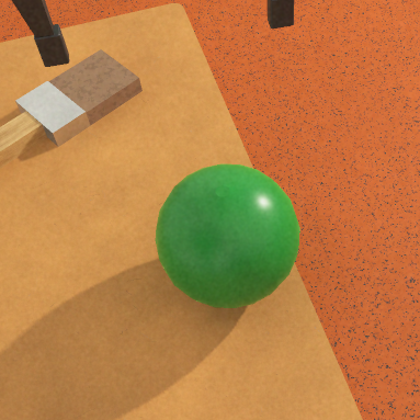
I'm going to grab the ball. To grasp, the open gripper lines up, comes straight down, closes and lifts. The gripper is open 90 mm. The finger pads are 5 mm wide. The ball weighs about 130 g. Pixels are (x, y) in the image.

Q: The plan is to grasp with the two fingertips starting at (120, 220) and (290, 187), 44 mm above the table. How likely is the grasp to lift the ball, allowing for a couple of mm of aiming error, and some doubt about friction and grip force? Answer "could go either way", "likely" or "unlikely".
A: could go either way
